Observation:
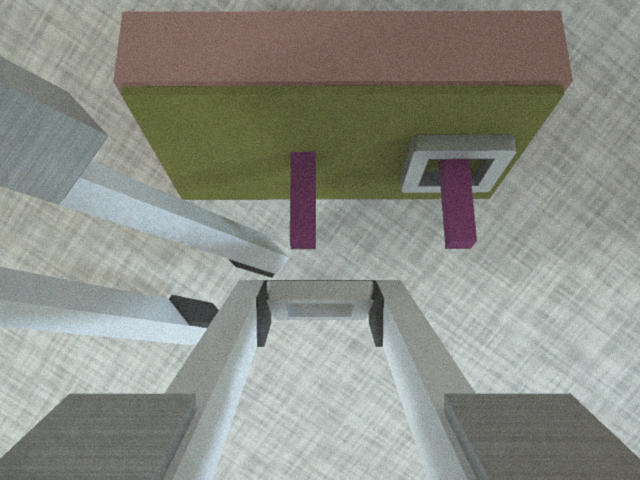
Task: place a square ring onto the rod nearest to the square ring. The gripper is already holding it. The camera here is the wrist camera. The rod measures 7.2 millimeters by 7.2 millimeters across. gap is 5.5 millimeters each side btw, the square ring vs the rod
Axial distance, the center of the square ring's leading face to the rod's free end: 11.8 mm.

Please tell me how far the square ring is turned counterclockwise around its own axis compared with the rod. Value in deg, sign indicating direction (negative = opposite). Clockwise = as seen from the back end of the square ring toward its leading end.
0

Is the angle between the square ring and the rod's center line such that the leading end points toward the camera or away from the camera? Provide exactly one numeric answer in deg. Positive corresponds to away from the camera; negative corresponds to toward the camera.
0

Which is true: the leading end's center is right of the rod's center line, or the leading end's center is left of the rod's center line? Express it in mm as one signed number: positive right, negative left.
4.7

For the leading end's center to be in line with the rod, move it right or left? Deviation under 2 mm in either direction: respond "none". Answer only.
Left

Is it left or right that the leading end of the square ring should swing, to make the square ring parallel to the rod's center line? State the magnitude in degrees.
0°

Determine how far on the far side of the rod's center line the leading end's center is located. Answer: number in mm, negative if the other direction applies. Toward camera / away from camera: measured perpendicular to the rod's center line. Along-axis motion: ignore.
5.7

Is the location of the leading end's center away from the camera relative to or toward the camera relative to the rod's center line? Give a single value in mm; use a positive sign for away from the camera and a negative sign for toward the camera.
5.7

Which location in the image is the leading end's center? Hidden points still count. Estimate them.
(320, 292)

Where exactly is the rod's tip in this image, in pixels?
(303, 245)

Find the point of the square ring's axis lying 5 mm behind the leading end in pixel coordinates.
(320, 310)

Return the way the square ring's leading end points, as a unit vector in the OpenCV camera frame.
[0.00, -0.95, 0.32]

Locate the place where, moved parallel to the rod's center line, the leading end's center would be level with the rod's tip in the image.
(319, 251)
